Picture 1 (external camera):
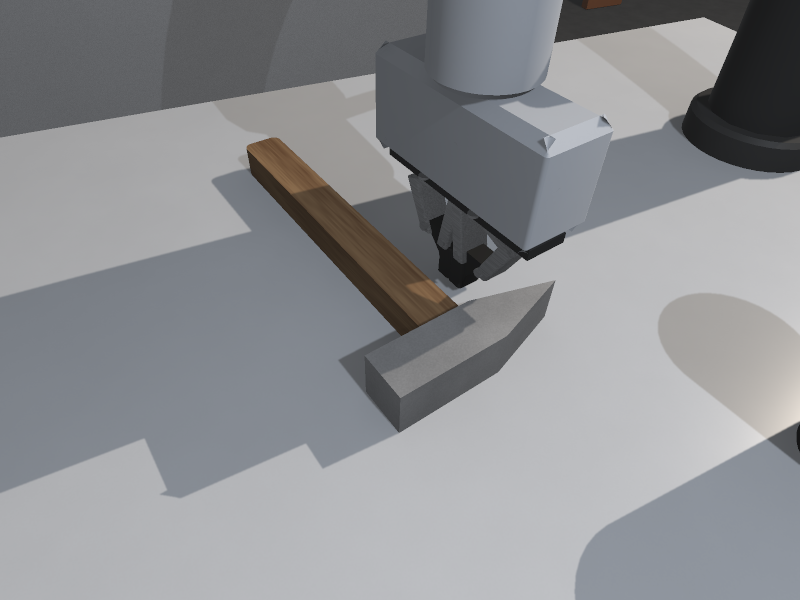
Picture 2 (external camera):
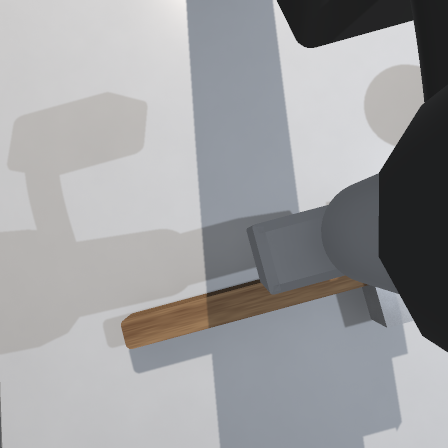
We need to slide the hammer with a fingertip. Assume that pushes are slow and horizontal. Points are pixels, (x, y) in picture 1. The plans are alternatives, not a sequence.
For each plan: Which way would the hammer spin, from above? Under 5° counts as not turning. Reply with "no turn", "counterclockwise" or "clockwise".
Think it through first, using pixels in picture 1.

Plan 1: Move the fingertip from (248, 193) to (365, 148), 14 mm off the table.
Center of mass: (439, 335)
Looking along the push, its line passes 144 mm left of the center of mass.
Pushing on the left turns it clockwise.
Answer: clockwise

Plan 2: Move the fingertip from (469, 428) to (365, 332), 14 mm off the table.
Center of mass: (439, 335)
Looking along the push, its line passes 25 mm left of the center of mass.
Pushing on the left turns it clockwise.
Answer: clockwise

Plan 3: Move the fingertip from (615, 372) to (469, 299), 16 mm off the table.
Center of mass: (439, 335)
Looking along the push, its line passes 23 mm right of the center of mass.
Pushing on the right turns it counterclockwise.
Answer: counterclockwise
